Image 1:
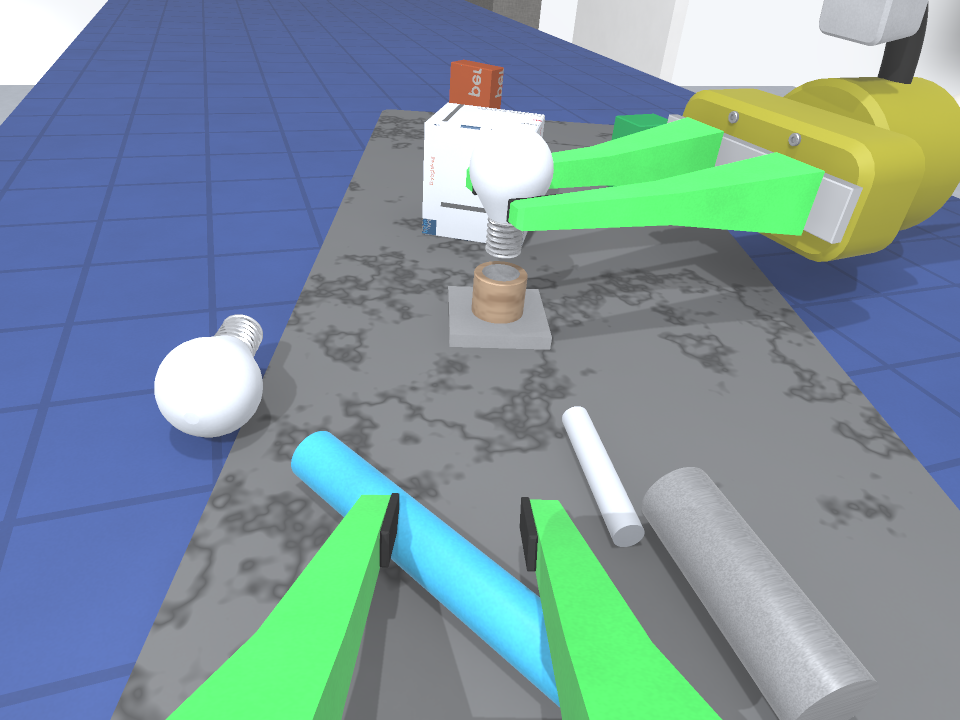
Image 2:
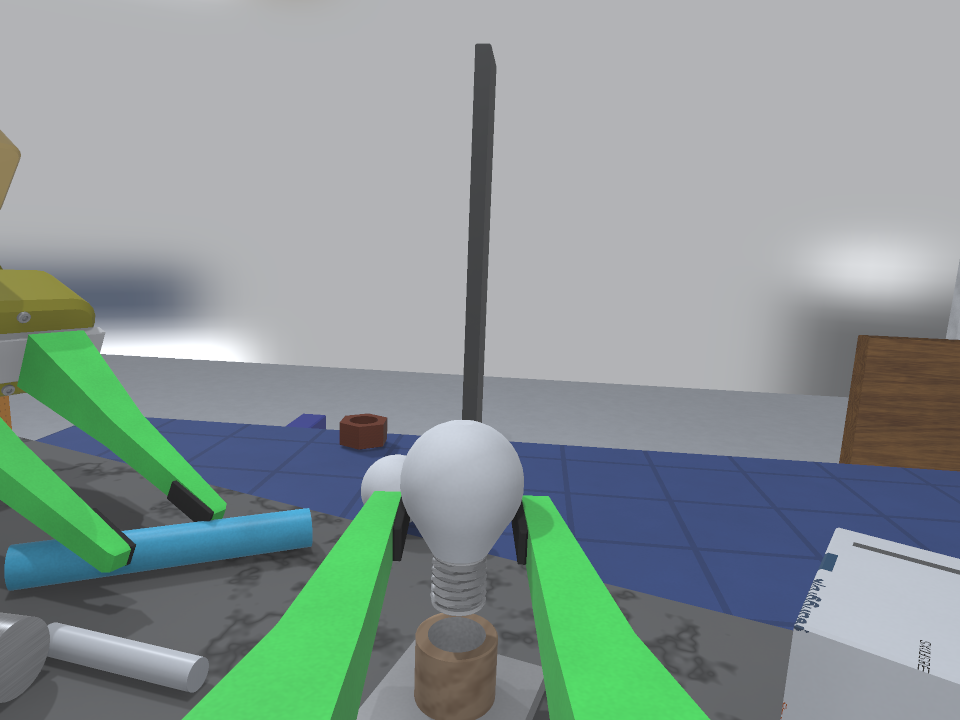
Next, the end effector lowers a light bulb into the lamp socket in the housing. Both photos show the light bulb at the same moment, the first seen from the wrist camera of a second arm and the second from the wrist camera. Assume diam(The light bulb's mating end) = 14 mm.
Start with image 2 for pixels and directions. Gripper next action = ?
It's lined up and straight, so slide it straight in.
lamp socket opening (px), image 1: [501, 272]
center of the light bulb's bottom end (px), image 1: [503, 251]
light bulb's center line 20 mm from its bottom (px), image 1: [508, 200]
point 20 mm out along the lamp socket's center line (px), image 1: [505, 223]
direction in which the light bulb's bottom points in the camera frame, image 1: [-0.07, 0.83, 0.56]
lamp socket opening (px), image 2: [456, 633]
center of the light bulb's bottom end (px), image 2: [458, 601]
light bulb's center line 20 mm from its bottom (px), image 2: [460, 526]
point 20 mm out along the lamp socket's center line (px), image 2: [459, 560]
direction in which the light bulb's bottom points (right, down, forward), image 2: [-0.04, 0.98, 0.18]
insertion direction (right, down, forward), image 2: [-0.04, 0.98, 0.18]
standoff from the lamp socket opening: 9.0 mm
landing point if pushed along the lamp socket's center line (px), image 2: [456, 633]
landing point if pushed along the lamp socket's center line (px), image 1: [501, 272]
